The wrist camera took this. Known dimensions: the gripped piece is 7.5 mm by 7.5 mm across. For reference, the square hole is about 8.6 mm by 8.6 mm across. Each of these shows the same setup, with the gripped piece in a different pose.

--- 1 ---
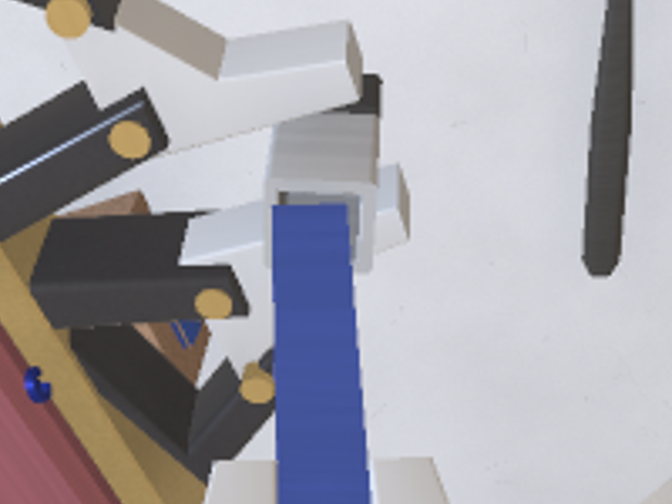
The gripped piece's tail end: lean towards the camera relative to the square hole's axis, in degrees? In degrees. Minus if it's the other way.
-5

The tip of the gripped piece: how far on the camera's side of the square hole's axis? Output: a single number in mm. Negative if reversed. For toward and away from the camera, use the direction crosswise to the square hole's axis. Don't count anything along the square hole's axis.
3

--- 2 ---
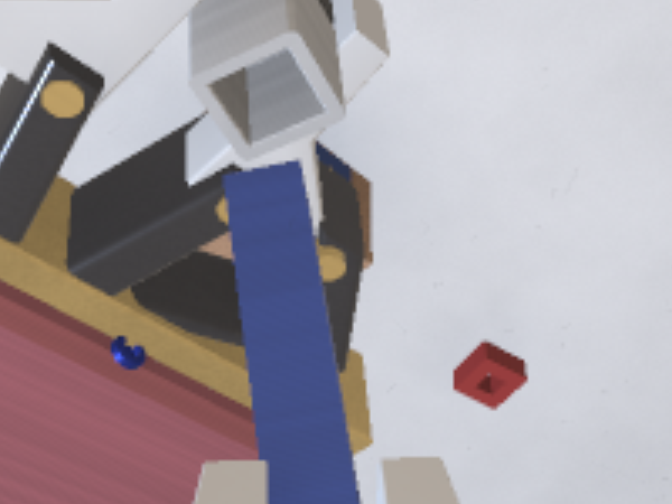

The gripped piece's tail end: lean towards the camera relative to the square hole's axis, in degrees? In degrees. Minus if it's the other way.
-7

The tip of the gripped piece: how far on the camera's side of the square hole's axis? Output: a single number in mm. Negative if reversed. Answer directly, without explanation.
-5

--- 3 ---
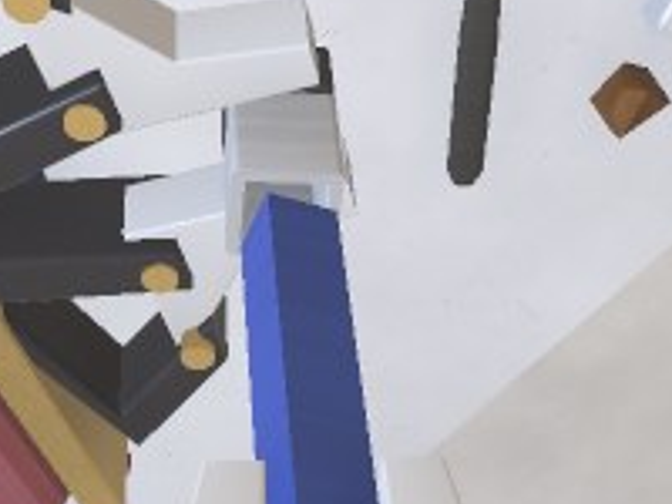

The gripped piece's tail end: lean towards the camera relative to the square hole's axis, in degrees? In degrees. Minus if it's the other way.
0

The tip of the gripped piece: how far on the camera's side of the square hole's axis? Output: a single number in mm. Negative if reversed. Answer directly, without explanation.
4
